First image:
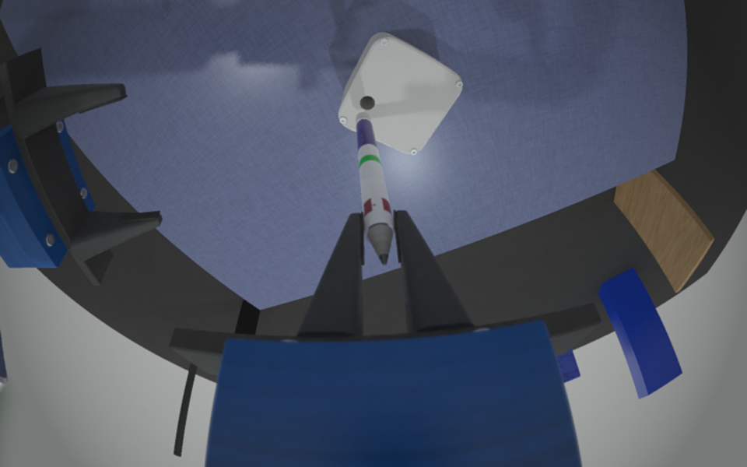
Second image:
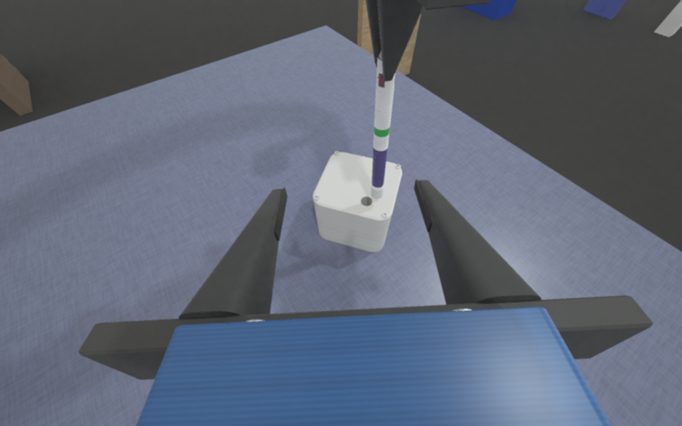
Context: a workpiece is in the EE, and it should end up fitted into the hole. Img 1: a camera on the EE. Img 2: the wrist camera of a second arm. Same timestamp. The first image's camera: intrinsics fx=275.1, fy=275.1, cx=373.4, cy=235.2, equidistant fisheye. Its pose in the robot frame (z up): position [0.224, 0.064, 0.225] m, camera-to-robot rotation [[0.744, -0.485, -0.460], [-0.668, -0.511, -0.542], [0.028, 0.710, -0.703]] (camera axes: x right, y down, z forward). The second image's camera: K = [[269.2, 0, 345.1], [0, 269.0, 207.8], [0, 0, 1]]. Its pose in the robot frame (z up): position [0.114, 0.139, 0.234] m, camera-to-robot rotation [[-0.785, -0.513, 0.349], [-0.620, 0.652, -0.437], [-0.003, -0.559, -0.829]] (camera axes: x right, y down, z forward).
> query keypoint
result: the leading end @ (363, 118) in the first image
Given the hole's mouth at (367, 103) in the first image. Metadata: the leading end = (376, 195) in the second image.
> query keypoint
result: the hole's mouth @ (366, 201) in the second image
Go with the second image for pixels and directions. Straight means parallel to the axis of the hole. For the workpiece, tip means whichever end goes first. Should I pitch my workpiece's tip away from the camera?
Yes.
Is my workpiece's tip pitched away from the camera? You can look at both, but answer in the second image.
No.
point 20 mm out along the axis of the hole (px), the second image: (368, 186)
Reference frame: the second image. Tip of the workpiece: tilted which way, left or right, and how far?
3° to the right
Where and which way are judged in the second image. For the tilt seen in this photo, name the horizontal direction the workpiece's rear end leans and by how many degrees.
Left, 3°
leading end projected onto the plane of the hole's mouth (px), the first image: (363, 113)
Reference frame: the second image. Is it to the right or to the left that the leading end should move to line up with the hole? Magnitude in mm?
left, 7.9 mm
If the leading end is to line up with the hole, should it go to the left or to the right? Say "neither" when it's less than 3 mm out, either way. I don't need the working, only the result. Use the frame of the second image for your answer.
left
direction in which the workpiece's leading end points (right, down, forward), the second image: [0.04, 0.60, 0.80]
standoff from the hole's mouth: 11.1 mm
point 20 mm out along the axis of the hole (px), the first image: (367, 112)
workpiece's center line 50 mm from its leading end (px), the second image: (380, 148)
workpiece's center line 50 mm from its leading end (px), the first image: (367, 151)
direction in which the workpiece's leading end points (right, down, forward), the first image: [-0.08, -0.69, 0.72]
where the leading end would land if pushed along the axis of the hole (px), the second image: (375, 202)
